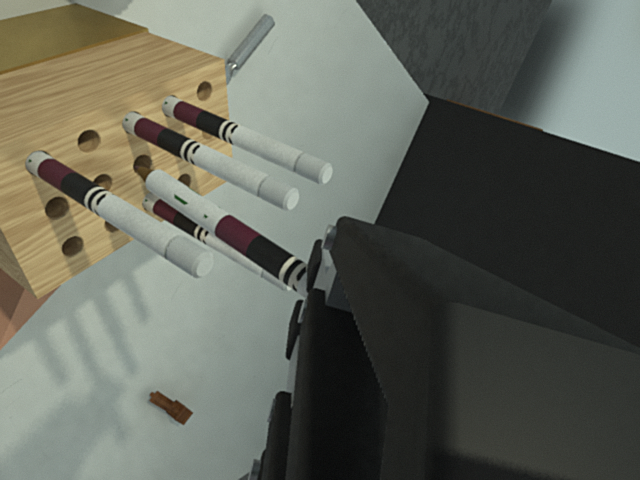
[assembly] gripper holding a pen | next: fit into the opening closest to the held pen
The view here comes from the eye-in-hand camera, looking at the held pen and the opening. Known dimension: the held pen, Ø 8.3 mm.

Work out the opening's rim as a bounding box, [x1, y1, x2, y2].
[78, 130, 100, 153]
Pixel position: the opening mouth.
(89, 141)
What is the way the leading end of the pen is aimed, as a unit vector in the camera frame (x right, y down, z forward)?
[-0.78, -0.48, 0.41]
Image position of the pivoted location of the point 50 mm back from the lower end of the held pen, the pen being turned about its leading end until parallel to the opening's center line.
(240, 224)
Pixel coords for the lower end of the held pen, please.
(135, 166)
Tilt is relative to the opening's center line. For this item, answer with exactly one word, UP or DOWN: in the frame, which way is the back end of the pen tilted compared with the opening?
DOWN
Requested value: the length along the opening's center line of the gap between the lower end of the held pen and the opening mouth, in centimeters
2.7 cm
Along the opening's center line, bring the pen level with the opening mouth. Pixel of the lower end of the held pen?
(89, 141)
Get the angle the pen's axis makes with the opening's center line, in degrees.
4°
